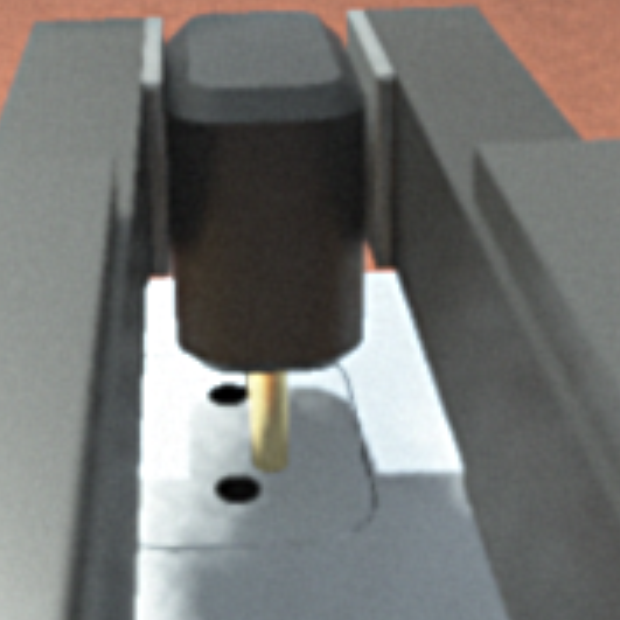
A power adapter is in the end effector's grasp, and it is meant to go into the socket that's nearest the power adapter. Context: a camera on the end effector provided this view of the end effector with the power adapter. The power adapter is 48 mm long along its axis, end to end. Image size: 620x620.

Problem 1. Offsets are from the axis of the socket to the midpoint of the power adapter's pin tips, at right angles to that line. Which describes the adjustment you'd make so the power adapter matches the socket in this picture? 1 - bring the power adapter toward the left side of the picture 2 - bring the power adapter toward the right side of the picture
1

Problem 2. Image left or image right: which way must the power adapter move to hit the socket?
Image left

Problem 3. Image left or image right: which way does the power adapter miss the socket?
Image right

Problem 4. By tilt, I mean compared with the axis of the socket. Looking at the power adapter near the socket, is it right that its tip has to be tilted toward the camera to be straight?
No

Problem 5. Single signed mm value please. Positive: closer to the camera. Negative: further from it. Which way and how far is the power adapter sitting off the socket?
-1

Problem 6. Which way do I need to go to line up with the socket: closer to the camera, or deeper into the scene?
Closer to the camera.

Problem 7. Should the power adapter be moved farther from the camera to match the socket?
No
